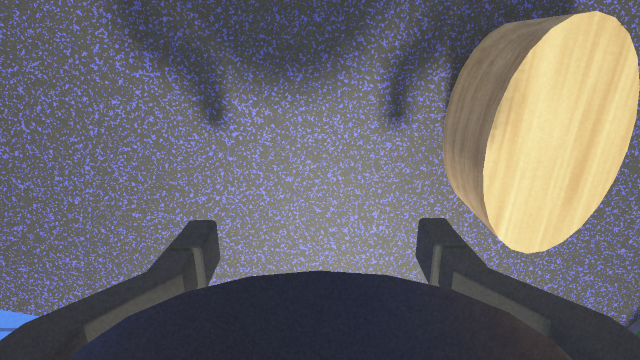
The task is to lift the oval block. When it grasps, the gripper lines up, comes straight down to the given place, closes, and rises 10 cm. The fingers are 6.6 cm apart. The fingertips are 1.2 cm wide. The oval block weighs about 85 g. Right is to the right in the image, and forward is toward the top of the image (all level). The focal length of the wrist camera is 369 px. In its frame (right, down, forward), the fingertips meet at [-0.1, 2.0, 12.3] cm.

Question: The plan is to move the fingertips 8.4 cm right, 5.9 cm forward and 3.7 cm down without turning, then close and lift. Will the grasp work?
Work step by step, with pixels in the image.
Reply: Open fingertips: [454, 52] and [629, 51]
Their height above the table: 2.0 cm
Way in: clear.
The fingers overlap it by 2.4 cm from their tips.
Width at the pads: 3.9 cm
Once gripped, the pads press on it about 25° from head-on.
Weight: about 85 g
Center of mass: [523, 132], 3.1 cm horizontally from the middle of where it's gripped
The pads can hold that.
Answer: Yes

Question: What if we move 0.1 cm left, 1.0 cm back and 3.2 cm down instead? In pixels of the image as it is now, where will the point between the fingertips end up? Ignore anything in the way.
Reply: [314, 223]

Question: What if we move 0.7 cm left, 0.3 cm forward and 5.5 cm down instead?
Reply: [303, 177]

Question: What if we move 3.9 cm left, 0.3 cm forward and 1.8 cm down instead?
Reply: [212, 209]
